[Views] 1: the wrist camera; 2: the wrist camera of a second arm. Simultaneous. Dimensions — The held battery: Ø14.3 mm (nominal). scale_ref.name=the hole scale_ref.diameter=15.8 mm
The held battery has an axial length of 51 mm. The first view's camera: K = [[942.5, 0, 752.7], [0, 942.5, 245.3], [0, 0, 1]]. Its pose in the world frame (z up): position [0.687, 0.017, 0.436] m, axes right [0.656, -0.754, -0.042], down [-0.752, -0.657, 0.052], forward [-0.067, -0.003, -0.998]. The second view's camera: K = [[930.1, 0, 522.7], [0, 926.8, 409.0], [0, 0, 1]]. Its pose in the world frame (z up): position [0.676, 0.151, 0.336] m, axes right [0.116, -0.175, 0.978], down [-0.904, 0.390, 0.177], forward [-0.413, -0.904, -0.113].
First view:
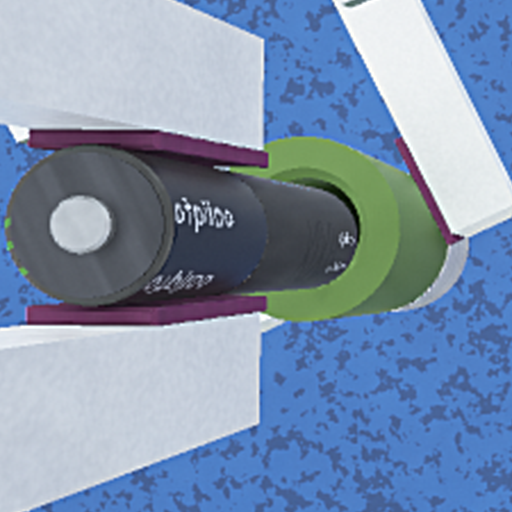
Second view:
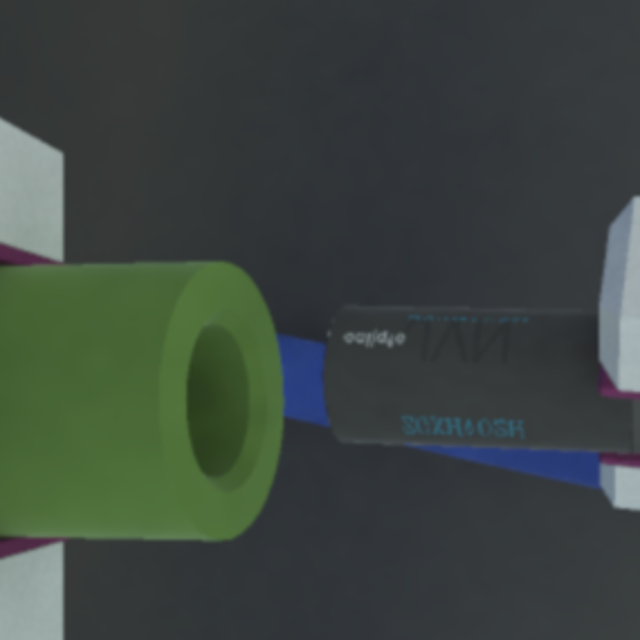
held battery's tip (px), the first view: (306, 238)
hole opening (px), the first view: (303, 228)
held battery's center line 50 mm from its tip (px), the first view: (87, 225)
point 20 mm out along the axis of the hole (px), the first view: (248, 220)
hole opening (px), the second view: (230, 401)
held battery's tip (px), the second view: (343, 374)
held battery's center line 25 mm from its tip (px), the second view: (582, 380)
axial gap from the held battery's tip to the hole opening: 10.8 mm
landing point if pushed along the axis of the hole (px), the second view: (245, 374)
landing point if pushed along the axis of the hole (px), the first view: (331, 241)
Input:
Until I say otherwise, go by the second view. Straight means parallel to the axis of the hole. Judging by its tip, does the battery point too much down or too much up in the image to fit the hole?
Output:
up
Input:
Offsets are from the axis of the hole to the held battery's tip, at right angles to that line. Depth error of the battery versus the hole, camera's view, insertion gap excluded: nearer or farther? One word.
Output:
farther
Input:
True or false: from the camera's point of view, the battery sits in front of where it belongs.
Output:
False
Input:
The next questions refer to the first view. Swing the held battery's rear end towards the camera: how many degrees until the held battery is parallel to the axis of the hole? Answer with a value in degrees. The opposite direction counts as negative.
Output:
1
